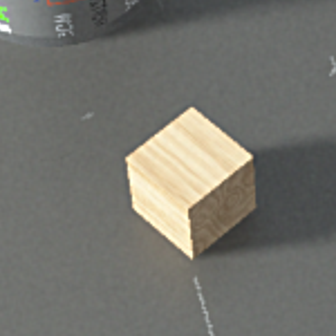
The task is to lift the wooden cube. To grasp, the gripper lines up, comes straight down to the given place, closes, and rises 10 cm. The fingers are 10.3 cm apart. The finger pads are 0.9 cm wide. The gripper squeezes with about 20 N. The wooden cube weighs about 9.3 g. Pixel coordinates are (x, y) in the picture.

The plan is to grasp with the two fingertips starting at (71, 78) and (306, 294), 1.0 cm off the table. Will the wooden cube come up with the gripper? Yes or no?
Yes
